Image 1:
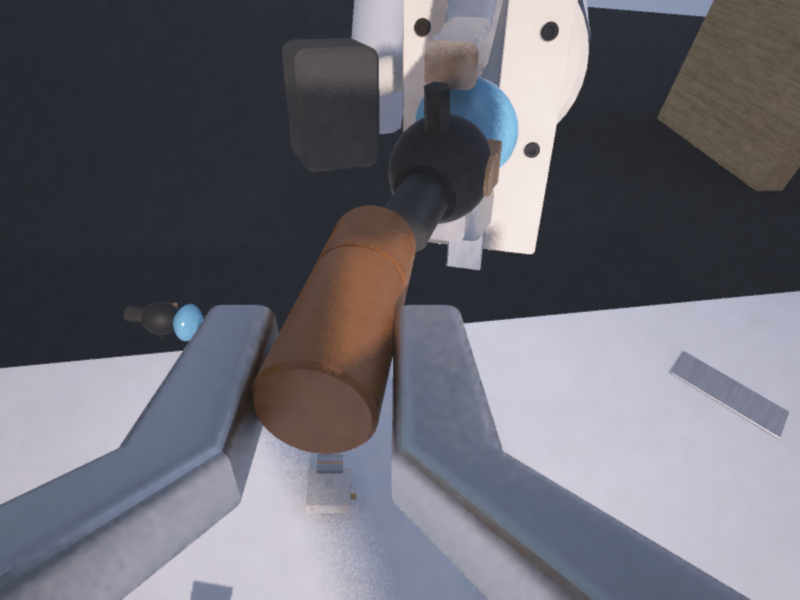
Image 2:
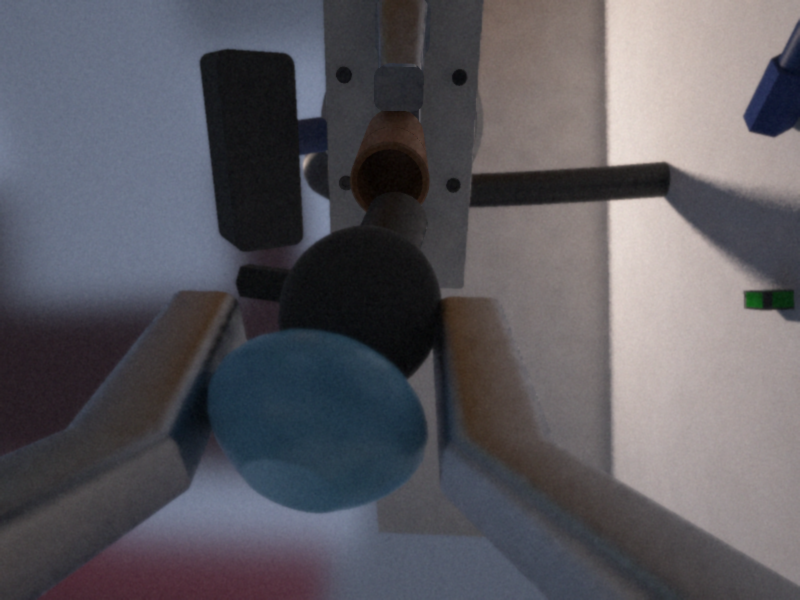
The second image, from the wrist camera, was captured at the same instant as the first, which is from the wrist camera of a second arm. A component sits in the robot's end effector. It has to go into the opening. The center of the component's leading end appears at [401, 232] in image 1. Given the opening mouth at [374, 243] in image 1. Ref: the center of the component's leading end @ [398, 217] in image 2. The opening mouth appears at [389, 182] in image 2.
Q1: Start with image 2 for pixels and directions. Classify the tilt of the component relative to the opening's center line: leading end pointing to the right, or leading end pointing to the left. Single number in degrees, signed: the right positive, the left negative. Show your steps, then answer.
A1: Leading end at [398, 217]
30 mm back along its center line: [346, 348]
If it were straight, that would be at [393, 304]
The difference has a component of 44.2 px to the left
At about 8.12 px/mm, that's 44.2 / 8.12 = 5.4 mm
Its back end leans asin(5.4 / 30) = 10° that way, so its leading end points to the right
So: 10
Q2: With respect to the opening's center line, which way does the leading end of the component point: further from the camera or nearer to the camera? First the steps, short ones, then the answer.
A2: Leading end at [398, 217]
30 mm back along its center line: [346, 348]
If it were straight, that would be at [393, 304]
The difference has a component of 54.6 px further from the camera
At about 6.87 px/mm, that's 54.6 / 6.87 = 7.9 mm
Its back end leans asin(7.9 / 30) = 15° that way, so its leading end points nearer to the camera
So: nearer
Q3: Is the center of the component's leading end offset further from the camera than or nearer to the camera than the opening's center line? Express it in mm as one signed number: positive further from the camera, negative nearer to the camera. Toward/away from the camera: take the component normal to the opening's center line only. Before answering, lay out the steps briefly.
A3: Image 2: leading end at [398, 217], opening at [389, 182]
Image 1: leading end at [401, 232], opening at [374, 243]
Let g be the gap along the axis, d the offset away from image 2's camera, and s the offset to the right in image 2
s ≈ 2.0 mm
In image 2 it looks 5.6 mm out along the axis: 0.28 g + 0.96 d - 0.04 s = 5.6
In image 1 it looks 3.7 mm out along the axis: 0.5 g + 0.34 d - 0.8 s = 3.7
Solving: g = 8.2 mm, d = 3.5 mm
So: 3.5
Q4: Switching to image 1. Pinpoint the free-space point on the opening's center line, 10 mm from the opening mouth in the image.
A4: [383, 218]
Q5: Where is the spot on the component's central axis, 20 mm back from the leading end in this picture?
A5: [436, 176]
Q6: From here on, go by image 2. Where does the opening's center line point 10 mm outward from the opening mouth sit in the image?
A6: [387, 200]
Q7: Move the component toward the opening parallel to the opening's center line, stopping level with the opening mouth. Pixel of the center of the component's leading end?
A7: [398, 202]
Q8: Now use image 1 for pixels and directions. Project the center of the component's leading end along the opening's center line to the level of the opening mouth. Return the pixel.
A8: [395, 253]
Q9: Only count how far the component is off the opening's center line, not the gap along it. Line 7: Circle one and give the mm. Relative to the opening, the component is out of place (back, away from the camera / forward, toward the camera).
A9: Back, away from the camera, 0.6 mm
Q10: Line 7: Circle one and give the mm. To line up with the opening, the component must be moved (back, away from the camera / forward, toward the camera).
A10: Forward, toward the camera, 0.6 mm
